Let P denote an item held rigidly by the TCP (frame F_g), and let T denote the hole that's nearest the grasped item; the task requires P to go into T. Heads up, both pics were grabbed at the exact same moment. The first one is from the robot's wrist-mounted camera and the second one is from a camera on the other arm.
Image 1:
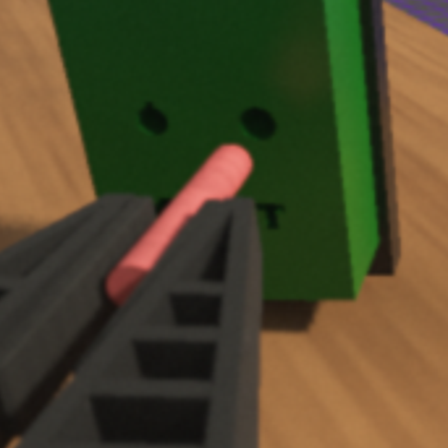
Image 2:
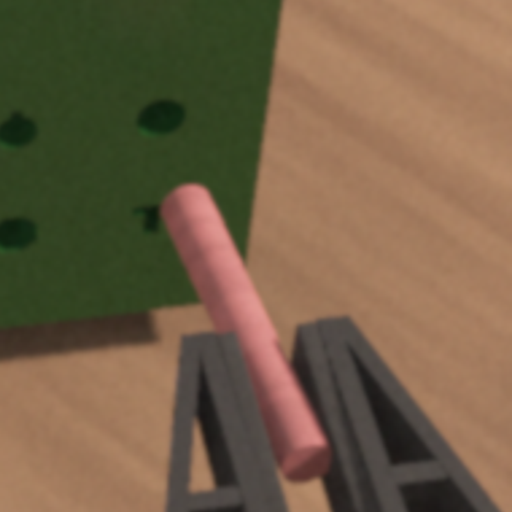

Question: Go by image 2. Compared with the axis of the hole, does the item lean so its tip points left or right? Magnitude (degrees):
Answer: 6.2 degrees left

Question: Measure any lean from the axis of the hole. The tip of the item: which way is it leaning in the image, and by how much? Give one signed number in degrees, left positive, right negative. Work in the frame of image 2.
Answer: 6.2°

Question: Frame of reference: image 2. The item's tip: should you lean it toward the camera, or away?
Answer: toward

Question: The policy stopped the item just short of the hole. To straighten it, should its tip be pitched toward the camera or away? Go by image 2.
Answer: Its tip should be pitched toward the camera.
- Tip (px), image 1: x=231, y=163
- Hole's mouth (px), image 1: x=257, y=124
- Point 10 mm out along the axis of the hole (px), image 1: x=235, y=152
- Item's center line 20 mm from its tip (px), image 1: x=186, y=220
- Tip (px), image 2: x=185, y=205
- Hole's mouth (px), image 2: x=161, y=118
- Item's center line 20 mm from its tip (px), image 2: x=247, y=337
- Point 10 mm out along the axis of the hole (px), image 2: x=181, y=186
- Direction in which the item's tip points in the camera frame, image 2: [-0.28, -0.71, 0.65]
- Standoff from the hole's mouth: 12.0 mm
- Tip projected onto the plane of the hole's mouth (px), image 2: x=161, y=122
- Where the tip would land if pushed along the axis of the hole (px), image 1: x=258, y=128
